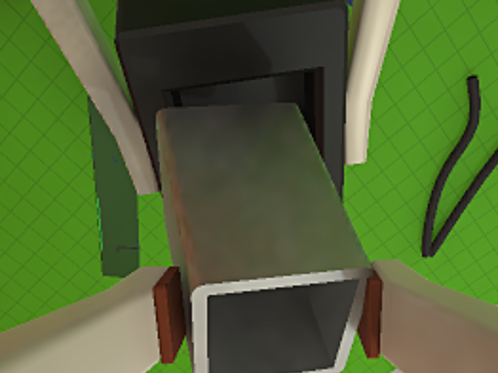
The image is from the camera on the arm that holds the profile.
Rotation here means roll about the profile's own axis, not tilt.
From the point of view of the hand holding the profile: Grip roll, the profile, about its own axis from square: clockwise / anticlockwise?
Clockwise
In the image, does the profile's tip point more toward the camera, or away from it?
Away
